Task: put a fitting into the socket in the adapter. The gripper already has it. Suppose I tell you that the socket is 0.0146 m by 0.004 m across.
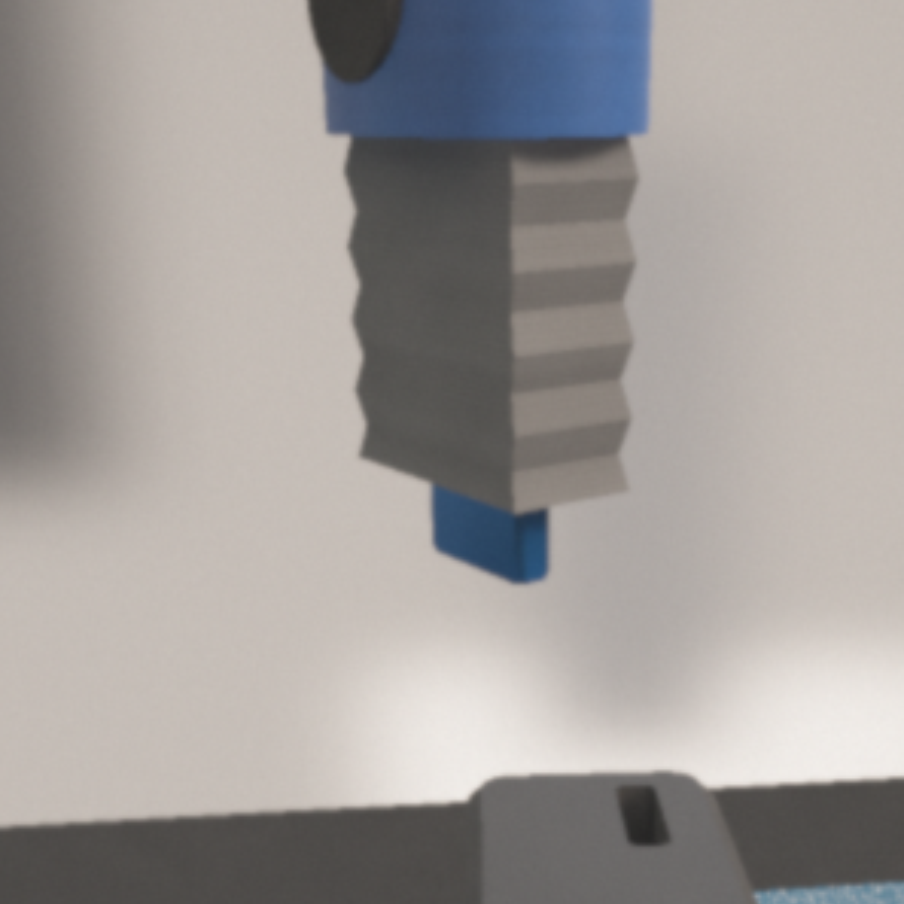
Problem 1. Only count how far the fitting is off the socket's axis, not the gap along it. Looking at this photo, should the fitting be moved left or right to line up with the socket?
It should be moved right.
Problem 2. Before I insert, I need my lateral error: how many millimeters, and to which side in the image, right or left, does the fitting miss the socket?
14.0 mm, left
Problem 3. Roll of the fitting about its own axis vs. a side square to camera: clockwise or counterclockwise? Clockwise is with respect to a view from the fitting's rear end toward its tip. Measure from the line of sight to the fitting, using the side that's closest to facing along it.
Counterclockwise
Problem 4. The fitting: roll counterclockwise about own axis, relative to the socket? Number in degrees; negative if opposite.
34.2
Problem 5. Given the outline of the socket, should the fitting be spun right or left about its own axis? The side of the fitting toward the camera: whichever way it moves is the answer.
Left
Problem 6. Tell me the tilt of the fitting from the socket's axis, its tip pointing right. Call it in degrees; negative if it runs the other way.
-0.7
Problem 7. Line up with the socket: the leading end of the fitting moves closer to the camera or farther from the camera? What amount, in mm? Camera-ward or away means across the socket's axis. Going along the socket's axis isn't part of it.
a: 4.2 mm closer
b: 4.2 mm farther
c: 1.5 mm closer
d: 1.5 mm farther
d
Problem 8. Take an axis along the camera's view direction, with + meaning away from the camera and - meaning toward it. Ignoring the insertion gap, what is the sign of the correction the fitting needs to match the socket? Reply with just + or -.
+
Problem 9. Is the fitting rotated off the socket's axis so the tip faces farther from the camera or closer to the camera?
Farther
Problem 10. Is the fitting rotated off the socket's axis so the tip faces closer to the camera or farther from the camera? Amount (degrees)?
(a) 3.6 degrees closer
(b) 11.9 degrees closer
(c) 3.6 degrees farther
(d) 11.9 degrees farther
c
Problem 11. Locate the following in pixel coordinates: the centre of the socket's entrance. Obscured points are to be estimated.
(642, 814)
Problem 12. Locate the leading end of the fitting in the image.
(488, 563)
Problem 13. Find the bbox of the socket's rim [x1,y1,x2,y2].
[614, 784, 673, 846]
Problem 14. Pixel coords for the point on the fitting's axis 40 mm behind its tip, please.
(481, 52)
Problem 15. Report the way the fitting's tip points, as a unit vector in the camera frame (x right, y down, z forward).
[0.01, 0.90, 0.44]
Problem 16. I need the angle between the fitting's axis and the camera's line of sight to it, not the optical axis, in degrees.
73.1 degrees
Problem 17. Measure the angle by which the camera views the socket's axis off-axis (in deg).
66.8 degrees
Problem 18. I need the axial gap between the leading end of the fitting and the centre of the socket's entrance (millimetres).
24.6 mm
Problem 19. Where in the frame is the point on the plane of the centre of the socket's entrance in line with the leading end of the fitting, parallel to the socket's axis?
(494, 820)
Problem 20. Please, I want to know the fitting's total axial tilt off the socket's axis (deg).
3.7 degrees
